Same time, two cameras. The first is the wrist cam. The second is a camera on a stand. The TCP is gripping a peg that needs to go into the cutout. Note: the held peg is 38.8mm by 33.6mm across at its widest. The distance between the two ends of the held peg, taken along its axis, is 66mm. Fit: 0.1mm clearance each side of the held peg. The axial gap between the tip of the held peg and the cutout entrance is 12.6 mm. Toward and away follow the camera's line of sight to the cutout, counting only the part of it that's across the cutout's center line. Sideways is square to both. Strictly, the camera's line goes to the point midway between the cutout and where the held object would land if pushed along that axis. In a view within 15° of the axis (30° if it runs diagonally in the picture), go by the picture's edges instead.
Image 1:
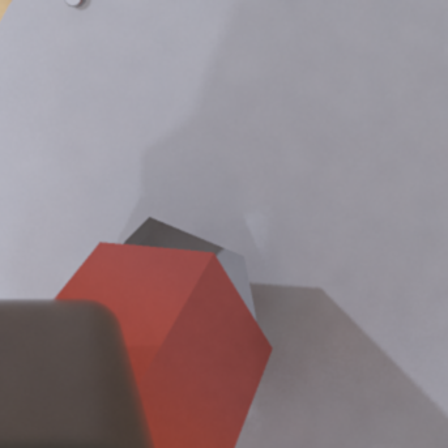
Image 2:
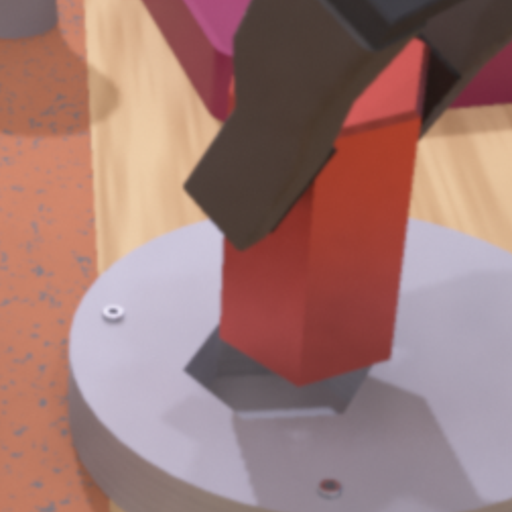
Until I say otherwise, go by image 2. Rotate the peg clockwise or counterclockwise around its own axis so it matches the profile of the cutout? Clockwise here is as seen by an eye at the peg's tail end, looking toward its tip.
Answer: clockwise
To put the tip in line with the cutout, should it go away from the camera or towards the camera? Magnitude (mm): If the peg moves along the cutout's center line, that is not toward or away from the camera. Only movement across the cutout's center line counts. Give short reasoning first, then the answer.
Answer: Image 2: tip at (310, 315), cutout at (279, 366)
Image 1: tip at (164, 329), cutout at (172, 317)
Let g be the gap along the axis, d the offset away from image 2's camera, and s the offset to the right in image 2
s ≈ 5.3 mm
In image 2 it looks 10.3 mm out along the axis: 0.83 g + 0.56 d = 10.3
In image 1 it looks 0.9 mm across the axis (down is positive): -0.99 d + 0.14 s = 0.9
Solving: g = 12.5 mm, d = -0.2 mm
=> away, 0.2 mm
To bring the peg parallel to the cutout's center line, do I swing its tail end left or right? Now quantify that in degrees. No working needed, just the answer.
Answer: 0°
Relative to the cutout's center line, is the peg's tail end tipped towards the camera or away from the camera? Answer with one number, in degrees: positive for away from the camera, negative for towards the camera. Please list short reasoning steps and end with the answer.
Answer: If it were straight, the peg would be seen about 57° from end-on
It's seen about 42° from end-on
Its tail end leans 57 - 42 = 15° towards the camera, so its tip points away from the camera
=> -15
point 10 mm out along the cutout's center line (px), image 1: (148, 334)
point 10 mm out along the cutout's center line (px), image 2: (283, 323)
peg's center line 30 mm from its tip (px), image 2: (319, 207)
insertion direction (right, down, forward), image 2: [-0.10, 0.90, 0.42]
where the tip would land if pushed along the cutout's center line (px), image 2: (306, 368)
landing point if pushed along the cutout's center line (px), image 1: (194, 307)
